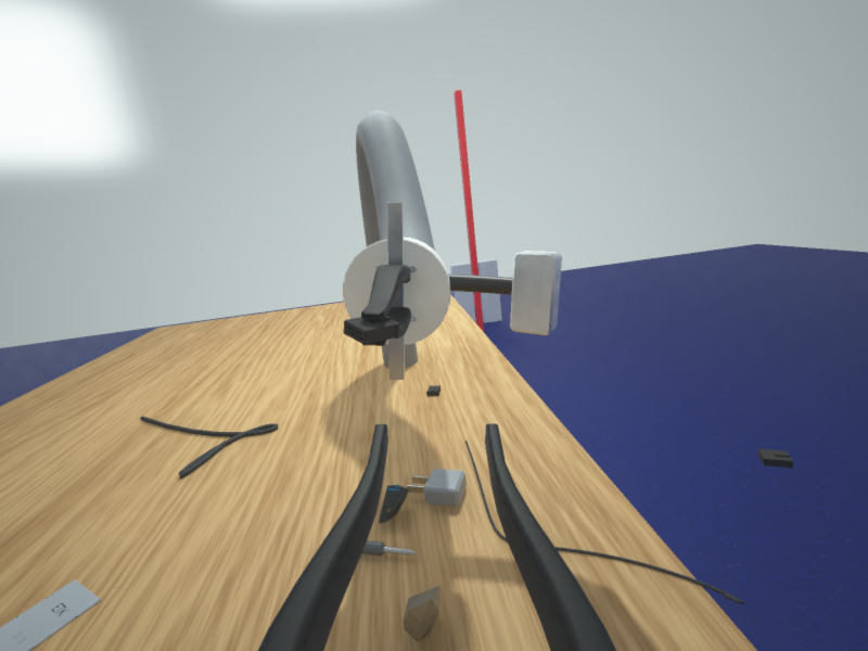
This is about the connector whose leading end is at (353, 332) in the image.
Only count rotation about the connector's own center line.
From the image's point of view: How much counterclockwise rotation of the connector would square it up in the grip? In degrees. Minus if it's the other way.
9

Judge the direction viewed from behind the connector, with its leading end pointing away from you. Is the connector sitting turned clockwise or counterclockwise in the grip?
Counterclockwise

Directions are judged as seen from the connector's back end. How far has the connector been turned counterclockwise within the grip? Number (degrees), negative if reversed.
9
